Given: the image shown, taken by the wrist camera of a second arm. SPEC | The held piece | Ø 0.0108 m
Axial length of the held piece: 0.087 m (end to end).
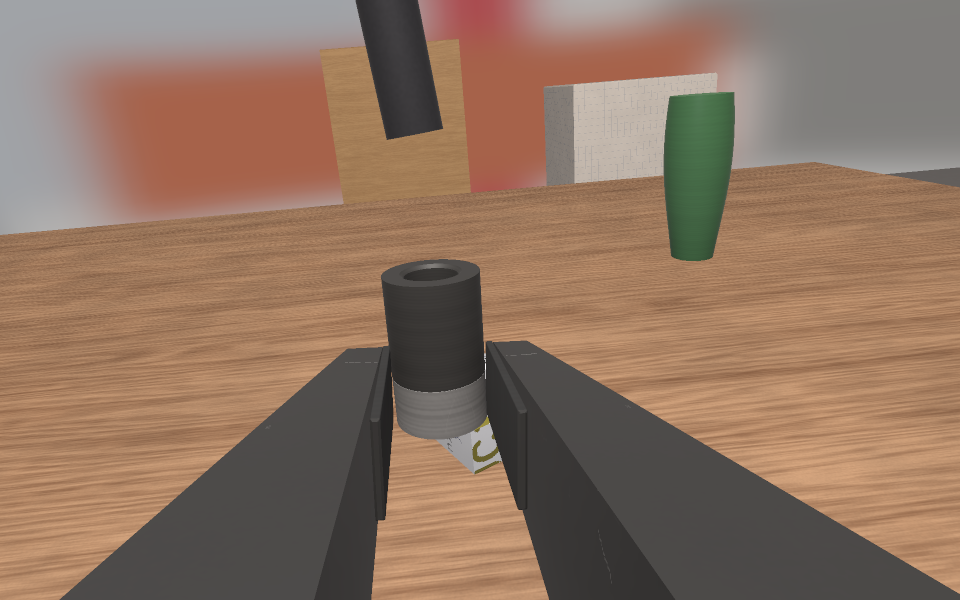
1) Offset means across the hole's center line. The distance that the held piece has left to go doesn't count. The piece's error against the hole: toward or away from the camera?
Toward
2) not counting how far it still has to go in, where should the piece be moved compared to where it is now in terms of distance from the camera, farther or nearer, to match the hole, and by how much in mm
farther, 1.5 mm
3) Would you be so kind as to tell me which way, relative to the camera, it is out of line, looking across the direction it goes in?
Toward the camera
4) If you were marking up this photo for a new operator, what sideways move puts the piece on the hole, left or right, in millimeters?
Right, 0.8 mm
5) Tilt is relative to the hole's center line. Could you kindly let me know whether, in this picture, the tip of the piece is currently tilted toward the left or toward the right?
The tip is tilted toward the right.
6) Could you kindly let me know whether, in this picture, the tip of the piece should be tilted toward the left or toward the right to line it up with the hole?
The tip should be tilted toward the left.
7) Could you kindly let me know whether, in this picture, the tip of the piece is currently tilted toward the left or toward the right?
The tip is tilted toward the right.
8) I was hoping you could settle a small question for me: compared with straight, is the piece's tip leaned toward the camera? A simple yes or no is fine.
Yes
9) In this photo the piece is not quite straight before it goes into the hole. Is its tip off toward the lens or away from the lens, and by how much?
Toward the lens, 3°
